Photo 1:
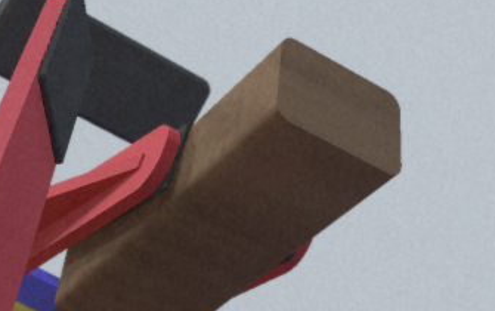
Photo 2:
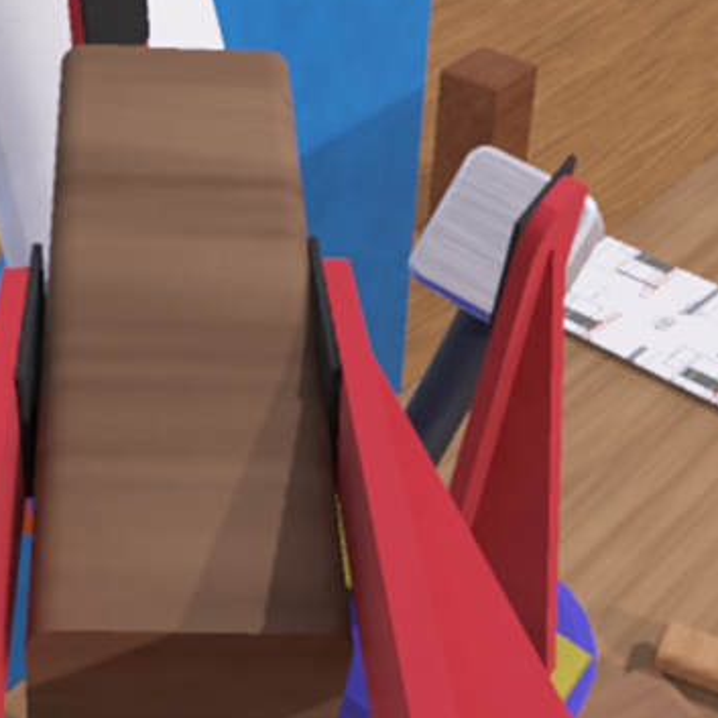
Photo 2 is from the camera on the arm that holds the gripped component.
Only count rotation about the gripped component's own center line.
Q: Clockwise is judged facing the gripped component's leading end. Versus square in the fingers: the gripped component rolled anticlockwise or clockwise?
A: anticlockwise

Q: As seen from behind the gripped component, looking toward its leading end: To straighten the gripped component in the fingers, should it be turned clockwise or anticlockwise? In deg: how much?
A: 4° anticlockwise

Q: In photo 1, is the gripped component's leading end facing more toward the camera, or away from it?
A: toward

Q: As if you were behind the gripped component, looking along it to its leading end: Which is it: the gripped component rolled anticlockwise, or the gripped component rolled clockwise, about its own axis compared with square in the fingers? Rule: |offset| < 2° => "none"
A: clockwise

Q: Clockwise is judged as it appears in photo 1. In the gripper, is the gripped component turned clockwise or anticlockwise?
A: anticlockwise
